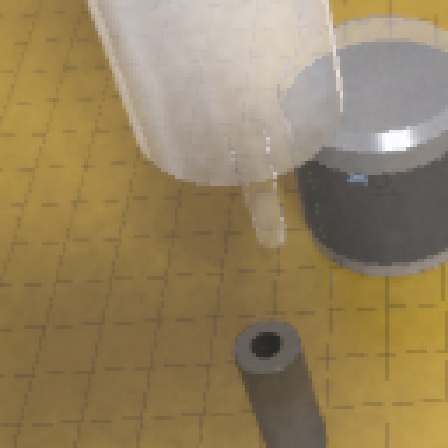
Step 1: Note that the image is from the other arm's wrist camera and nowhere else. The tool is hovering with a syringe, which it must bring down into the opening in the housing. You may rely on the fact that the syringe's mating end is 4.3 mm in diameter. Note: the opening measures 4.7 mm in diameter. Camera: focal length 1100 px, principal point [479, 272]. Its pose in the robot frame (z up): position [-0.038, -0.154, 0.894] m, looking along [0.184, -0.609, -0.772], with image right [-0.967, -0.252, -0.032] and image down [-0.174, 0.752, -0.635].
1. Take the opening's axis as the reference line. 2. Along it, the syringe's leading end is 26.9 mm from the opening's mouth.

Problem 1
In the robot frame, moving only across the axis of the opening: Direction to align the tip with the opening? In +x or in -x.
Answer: +x
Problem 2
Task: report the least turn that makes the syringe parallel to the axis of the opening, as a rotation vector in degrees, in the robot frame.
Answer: [0, 1, 0]
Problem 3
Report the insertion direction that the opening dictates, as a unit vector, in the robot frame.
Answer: [0.00, 0.00, -1.00]
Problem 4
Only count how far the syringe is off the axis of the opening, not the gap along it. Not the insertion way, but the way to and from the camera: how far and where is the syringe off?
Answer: 5 mm too close to the camera
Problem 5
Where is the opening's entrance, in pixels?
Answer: [266, 345]
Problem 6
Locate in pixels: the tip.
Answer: [272, 237]
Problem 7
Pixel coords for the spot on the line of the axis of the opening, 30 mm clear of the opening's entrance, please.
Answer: [222, 203]
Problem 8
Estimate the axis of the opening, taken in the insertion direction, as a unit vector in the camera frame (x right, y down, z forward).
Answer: [0.03, 0.64, 0.77]
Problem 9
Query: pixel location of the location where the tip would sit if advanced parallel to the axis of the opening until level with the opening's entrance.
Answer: [305, 362]
